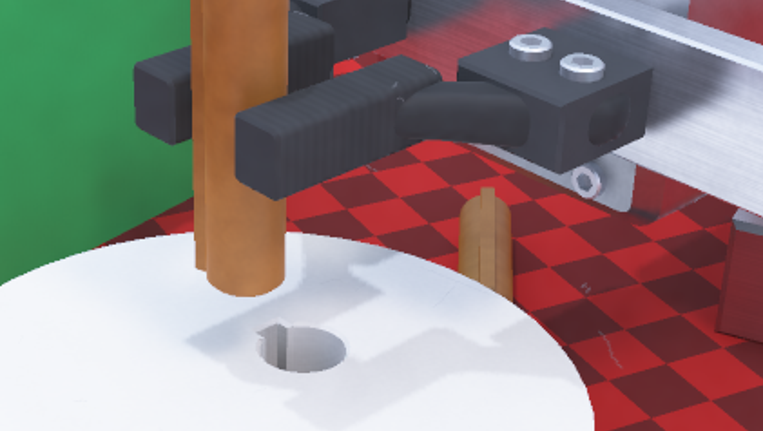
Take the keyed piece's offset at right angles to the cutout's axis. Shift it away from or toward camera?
Away
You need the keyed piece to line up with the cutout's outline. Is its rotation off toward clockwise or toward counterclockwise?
It's off toward counterclockwise.
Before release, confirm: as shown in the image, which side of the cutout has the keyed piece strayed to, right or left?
Left
